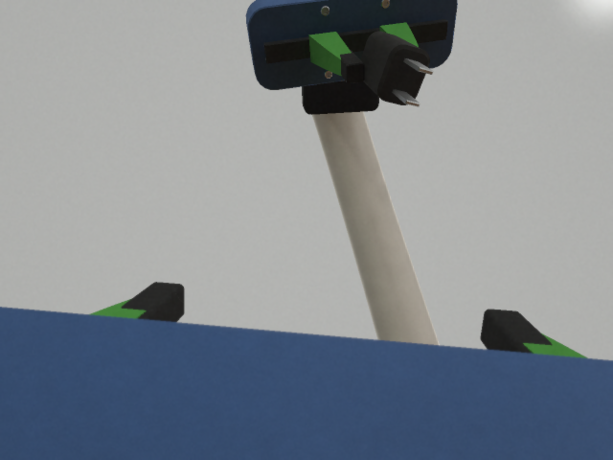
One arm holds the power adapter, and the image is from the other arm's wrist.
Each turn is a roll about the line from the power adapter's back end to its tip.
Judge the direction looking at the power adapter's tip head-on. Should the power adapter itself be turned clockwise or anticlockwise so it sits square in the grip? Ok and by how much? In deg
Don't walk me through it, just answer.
21 degrees anticlockwise
